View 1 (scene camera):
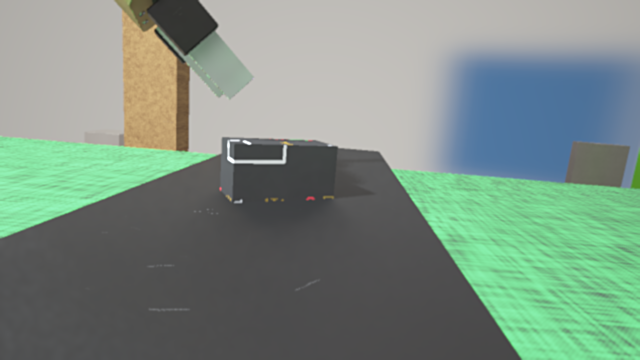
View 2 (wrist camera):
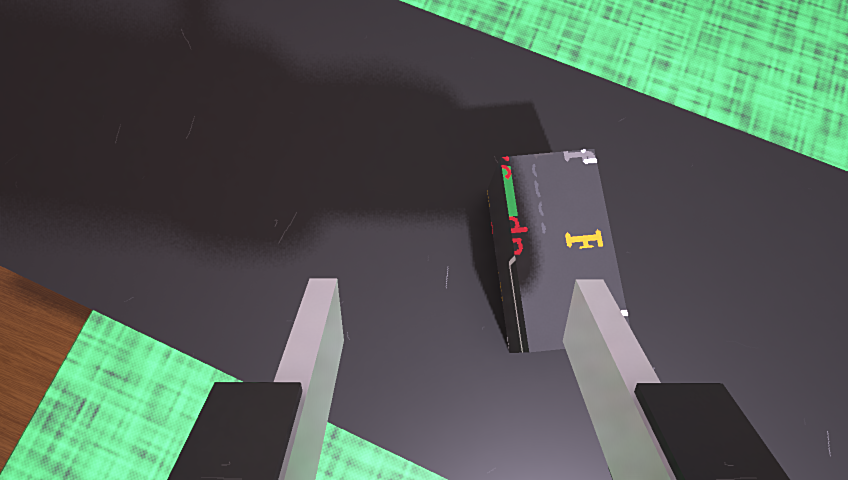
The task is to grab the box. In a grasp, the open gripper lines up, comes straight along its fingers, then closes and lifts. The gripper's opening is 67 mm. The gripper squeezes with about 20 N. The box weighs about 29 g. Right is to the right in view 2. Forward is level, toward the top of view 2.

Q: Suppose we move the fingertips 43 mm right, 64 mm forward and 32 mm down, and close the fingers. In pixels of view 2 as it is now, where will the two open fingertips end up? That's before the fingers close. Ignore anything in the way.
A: (471, 153) and (640, 154)

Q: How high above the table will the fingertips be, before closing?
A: 43 mm

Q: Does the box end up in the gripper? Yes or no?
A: Yes

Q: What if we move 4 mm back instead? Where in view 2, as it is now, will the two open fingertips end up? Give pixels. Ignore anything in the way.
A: (340, 322) and (569, 323)

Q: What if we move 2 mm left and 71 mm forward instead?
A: (344, 92) and (547, 93)

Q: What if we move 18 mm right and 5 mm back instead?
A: (401, 326) and (630, 327)

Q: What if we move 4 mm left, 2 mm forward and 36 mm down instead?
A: (344, 313) and (526, 313)

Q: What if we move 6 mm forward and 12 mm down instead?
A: (347, 295) and (555, 296)

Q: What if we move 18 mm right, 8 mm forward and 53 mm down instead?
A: (407, 303) and (572, 303)

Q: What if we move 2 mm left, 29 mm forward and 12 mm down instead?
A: (343, 227) and (543, 228)
